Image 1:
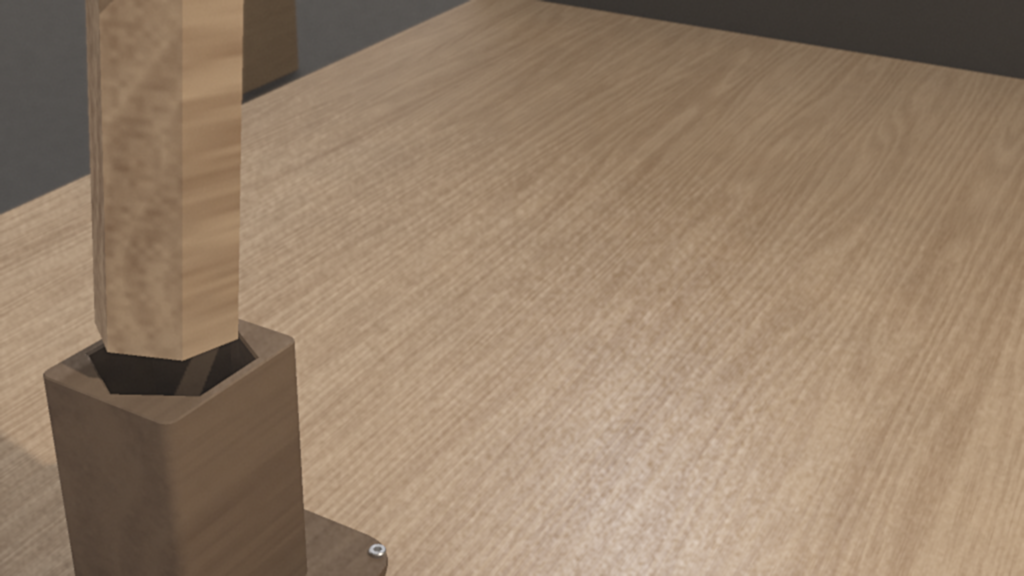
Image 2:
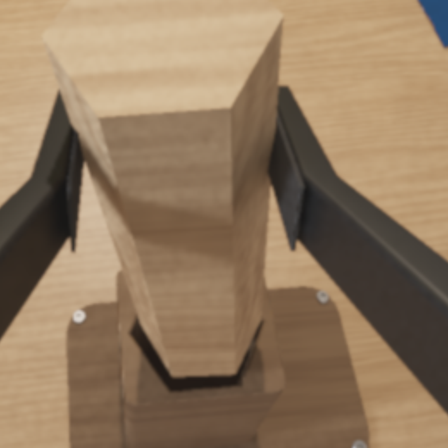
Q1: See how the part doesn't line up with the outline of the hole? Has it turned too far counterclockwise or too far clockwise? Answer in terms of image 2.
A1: clockwise

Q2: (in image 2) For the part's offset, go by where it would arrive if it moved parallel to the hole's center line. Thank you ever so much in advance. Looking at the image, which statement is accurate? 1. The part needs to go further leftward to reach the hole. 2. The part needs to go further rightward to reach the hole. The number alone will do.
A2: 1

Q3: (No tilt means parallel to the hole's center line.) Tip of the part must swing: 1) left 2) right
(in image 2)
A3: 1

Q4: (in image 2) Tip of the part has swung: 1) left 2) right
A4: 2

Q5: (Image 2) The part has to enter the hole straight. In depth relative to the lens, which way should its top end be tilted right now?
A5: Away from the lens

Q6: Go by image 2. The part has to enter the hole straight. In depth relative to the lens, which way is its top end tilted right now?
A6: Toward the lens
